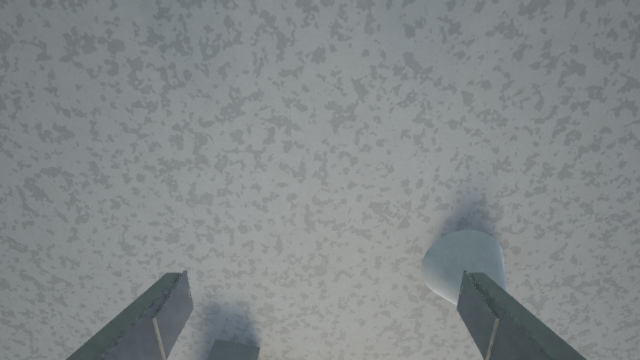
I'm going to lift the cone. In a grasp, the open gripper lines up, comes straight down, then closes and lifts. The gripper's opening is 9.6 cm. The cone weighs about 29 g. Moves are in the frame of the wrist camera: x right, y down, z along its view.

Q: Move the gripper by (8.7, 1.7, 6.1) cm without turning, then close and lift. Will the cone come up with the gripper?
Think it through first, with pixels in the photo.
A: Open fingertips: (393, 280) and (566, 280)
Their height above the table: 1.5 cm
Way in: clear.
The fingers overlap it by 2.8 cm from their tips.
Width at the pads: 3.4 cm
Once gripped, the pads press on it about 25° from head-on.
Weight: about 29 g
Center of mass: (471, 279), 0.1 cm horizontally from the middle of where it's gripped
The pads can hold that.
Answer: Yes.

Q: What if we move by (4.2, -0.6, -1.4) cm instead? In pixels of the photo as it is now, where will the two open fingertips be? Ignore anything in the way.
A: (305, 285) and (616, 286)

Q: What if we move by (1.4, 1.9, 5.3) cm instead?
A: (258, 289) and (439, 289)

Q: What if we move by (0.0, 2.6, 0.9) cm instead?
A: (200, 348) and (448, 349)

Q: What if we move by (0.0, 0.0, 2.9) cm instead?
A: (217, 266) and (430, 266)

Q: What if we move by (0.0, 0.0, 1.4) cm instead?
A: (205, 277) and (443, 277)
